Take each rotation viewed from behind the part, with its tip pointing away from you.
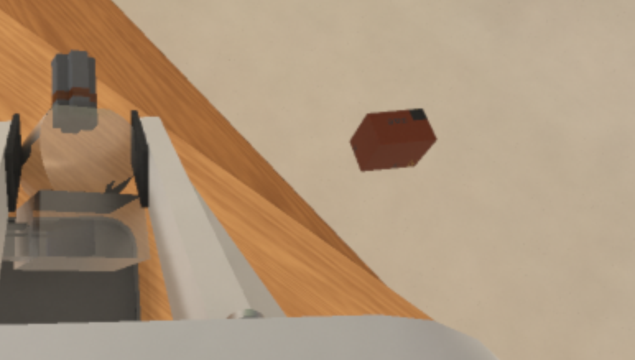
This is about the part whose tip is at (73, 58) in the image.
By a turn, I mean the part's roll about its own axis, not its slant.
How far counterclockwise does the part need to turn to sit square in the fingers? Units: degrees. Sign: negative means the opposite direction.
19
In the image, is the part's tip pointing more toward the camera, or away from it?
Away
